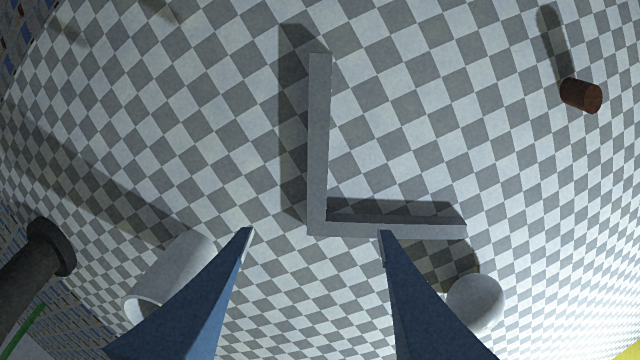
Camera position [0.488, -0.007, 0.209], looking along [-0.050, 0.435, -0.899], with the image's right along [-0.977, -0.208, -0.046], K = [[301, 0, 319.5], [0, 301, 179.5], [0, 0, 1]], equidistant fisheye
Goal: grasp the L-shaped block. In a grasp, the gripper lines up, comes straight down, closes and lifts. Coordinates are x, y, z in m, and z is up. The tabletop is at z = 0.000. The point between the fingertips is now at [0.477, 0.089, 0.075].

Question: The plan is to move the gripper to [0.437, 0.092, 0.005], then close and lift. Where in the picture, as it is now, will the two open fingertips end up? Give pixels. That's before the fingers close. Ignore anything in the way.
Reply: [326, 190] and [413, 191]

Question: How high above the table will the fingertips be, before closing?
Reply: 0.005 m

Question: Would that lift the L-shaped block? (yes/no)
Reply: no

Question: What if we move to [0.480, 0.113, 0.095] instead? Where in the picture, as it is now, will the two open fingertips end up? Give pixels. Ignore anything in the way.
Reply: [237, 283] and [361, 288]

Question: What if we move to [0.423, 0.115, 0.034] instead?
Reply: [337, 241] and [428, 240]

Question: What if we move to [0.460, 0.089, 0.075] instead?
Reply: [283, 236] and [405, 236]

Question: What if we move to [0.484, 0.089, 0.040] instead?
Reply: [256, 198] and [360, 199]
